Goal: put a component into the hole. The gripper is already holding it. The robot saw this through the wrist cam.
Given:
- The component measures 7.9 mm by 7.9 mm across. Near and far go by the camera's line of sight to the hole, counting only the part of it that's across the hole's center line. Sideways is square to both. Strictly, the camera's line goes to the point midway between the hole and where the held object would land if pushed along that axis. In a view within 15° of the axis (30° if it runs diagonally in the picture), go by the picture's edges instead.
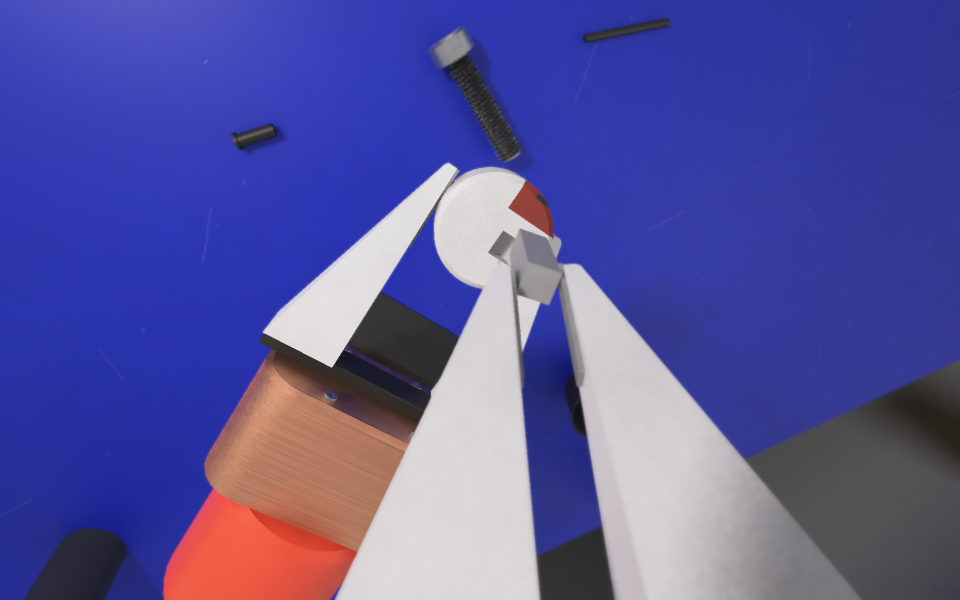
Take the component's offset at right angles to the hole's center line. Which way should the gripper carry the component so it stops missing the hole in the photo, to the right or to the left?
It should carry it to the left.
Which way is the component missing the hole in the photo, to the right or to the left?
It's missing it to the right.
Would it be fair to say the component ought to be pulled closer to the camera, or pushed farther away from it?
pushed
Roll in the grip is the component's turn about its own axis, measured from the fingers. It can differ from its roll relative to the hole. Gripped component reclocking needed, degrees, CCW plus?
+21°
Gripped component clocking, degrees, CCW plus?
-21°
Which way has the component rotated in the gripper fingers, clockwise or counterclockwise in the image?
Clockwise
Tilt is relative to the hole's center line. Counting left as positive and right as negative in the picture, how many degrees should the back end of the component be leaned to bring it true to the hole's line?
-6°
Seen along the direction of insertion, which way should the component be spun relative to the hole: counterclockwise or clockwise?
It should be spun clockwise.
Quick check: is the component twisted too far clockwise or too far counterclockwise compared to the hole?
counterclockwise
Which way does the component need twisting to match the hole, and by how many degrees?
Clockwise, 15°
